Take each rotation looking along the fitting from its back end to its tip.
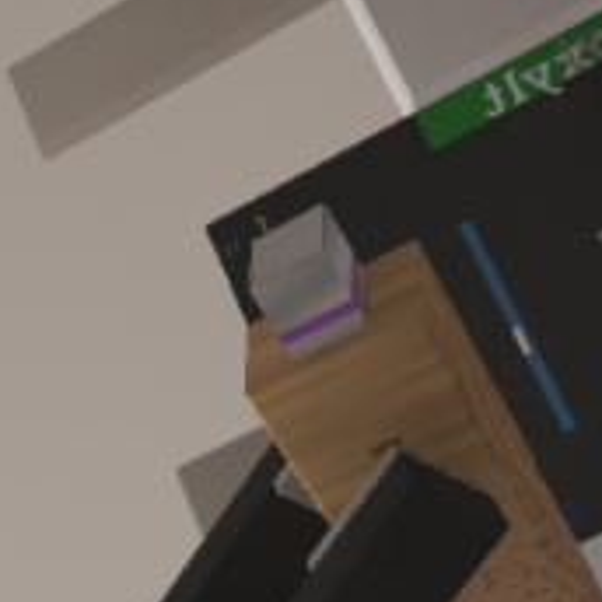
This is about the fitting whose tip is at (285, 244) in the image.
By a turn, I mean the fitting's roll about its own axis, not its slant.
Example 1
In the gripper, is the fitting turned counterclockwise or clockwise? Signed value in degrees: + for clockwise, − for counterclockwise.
-16
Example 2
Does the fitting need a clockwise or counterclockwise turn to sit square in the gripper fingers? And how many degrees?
clockwise, 16°
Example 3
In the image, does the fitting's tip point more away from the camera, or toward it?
toward
